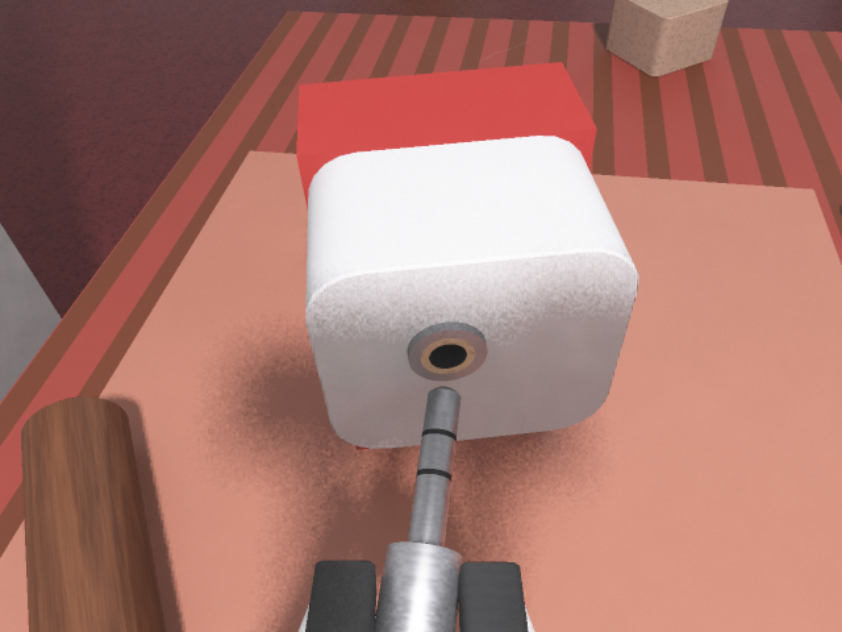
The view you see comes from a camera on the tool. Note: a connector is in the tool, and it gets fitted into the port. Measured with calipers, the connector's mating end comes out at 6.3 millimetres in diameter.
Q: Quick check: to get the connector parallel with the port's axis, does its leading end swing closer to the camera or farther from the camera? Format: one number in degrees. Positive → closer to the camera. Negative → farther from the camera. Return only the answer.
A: -9
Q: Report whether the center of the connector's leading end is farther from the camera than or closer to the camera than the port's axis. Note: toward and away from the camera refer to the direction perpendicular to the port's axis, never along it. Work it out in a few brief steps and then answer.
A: Leading end at (445, 391), port at (448, 356)
Gap along the axis ≈ 2.4 mm
Pushed straight in, it lands at (443, 382)
Its miss has a component of 24.5 px farther from the camera
Scale that way ≈ 3.27 px/mm
Offset = 24.5 / 3.27 = 7.5 mm
Final answer: farther
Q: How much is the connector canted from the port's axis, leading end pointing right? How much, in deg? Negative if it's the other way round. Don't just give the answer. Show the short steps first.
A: Leading end at (445, 391)
30 mm back along its center line: (424, 553)
If it were straight, that would be at (468, 542)
The difference has a component of 46.7 px left
At about 6.12 px/mm, that's 46.7 / 6.12 = 7.6 mm
Its back end leans asin(7.6 / 30) = 15° that way, so its leading end points right
Final answer: 15
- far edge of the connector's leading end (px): (446, 397)
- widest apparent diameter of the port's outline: 38 px
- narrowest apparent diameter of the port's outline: 24 px
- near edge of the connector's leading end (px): (443, 386)
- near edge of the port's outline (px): (446, 344)
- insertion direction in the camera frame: [-0.10, -0.73, 0.68]
